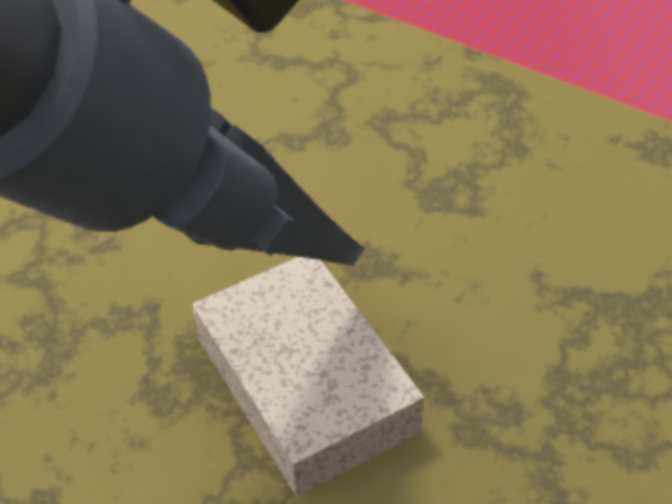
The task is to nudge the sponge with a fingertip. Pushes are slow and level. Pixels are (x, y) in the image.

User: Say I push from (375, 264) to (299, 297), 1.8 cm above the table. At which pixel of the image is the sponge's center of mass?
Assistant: (305, 366)

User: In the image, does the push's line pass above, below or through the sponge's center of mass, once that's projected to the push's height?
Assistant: Above it

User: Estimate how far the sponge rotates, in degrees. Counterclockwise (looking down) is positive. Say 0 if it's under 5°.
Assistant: 23
